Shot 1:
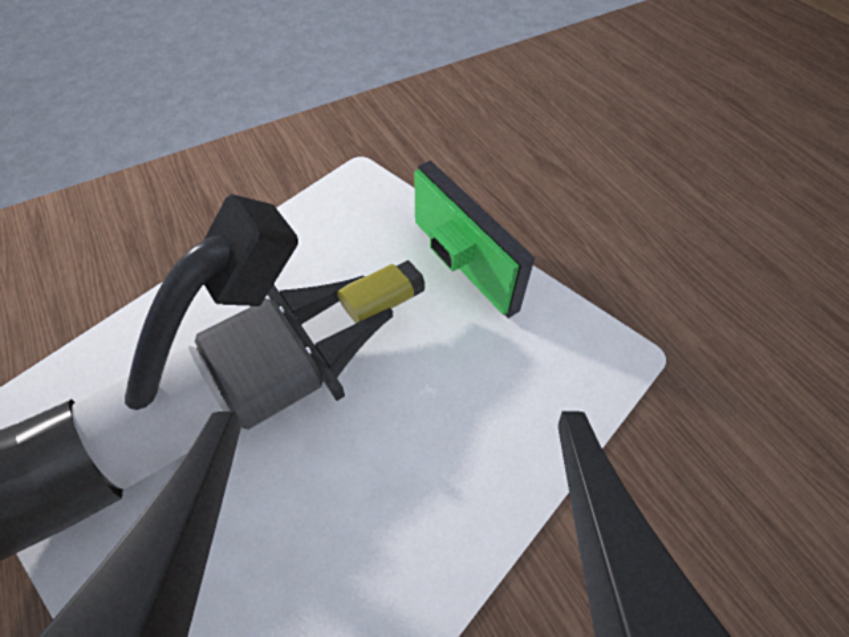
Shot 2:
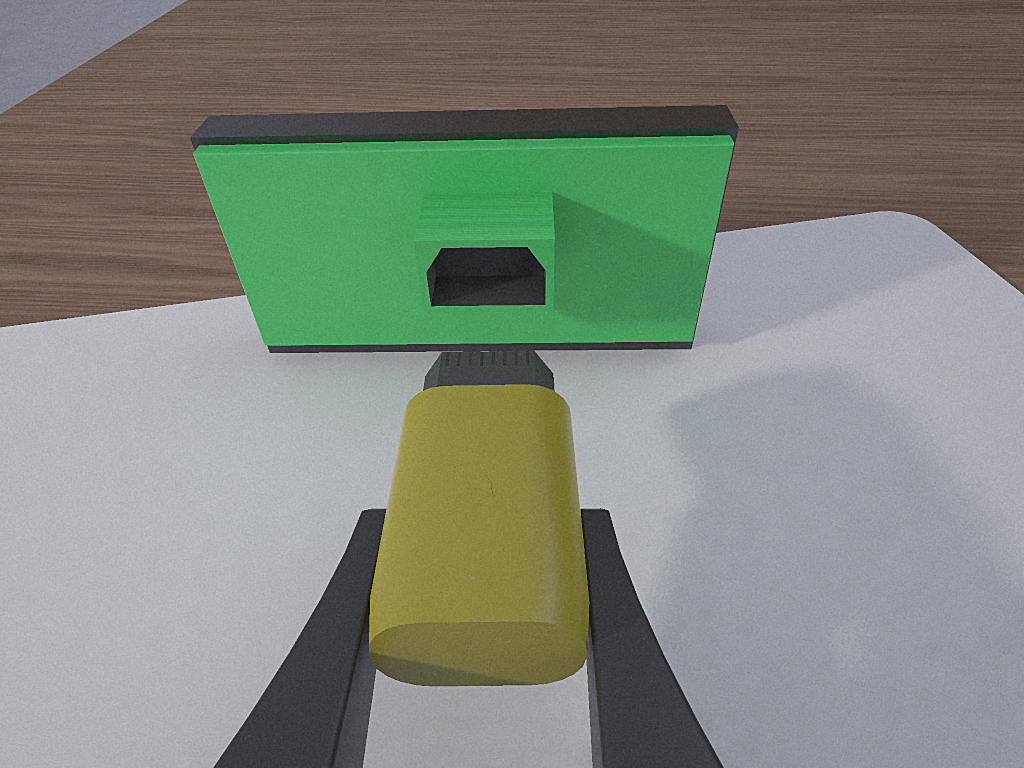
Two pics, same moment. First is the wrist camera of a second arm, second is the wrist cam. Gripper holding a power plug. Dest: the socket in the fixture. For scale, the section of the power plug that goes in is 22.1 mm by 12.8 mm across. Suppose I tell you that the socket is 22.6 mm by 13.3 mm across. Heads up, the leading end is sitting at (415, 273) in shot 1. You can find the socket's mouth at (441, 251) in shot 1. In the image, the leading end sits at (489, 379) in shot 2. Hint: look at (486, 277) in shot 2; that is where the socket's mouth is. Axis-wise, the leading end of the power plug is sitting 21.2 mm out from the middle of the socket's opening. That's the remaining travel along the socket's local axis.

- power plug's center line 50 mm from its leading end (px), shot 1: (348, 308)
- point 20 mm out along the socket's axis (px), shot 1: (415, 265)
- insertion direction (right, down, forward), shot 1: [0.82, -0.47, 0.31]
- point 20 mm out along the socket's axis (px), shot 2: (481, 346)
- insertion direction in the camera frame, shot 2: [0.02, -0.69, 0.72]
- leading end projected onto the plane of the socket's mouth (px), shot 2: (494, 305)
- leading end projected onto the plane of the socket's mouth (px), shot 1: (441, 259)

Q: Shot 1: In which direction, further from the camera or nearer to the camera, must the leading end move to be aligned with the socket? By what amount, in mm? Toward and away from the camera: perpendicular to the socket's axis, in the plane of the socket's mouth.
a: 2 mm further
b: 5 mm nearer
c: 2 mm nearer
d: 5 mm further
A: b

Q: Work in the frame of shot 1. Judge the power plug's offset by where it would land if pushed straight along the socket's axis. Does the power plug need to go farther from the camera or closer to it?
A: Closer to the camera, by 5 mm.

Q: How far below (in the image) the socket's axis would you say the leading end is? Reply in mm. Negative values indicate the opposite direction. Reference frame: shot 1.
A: 5

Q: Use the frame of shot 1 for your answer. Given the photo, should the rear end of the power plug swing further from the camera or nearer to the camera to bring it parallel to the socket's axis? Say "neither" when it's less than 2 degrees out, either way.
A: further

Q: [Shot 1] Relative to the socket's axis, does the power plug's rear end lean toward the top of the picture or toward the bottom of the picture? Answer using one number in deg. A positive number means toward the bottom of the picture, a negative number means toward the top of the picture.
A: -1

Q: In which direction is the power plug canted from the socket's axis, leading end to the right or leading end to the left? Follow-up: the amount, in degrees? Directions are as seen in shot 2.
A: left, 1 degree
